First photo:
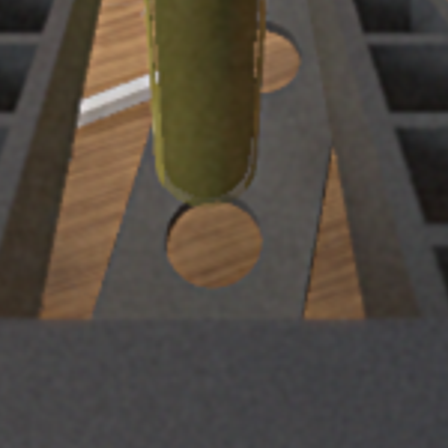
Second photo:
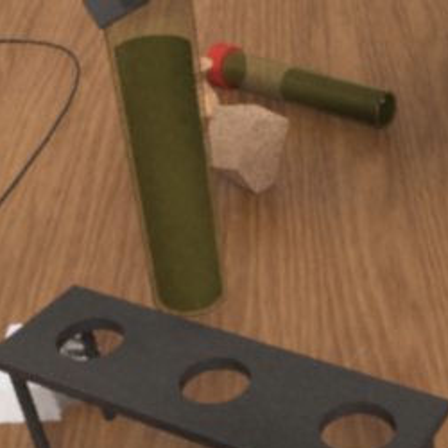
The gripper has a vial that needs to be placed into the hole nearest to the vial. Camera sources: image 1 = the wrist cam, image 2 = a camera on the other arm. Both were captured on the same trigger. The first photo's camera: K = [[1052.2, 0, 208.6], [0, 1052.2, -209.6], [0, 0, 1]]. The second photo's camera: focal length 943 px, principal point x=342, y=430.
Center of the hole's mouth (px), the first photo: x=213, y=238
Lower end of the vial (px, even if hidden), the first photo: x=206, y=160
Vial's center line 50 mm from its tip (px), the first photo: x=205, y=21
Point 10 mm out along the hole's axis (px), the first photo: x=211, y=218
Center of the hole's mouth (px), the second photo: x=215, y=379
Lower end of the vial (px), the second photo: x=191, y=298
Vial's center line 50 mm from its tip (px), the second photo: x=165, y=130
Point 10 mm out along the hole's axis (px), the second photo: x=210, y=354
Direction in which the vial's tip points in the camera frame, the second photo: [0.03, 0.77, 0.64]
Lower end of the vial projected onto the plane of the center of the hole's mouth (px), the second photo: x=205, y=378
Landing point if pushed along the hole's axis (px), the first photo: x=213, y=225
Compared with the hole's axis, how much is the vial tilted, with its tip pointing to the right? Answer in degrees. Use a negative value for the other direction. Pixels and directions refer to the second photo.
-1
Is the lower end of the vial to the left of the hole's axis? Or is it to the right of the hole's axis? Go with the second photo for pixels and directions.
Left
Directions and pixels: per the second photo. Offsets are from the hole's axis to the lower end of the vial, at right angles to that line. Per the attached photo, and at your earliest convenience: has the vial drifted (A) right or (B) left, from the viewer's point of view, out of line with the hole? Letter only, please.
B
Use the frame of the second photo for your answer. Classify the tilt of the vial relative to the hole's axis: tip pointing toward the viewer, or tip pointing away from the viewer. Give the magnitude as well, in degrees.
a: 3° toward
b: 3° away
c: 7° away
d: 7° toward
a
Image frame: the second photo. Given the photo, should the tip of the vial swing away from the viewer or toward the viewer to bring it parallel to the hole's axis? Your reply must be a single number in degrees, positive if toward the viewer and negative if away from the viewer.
-3
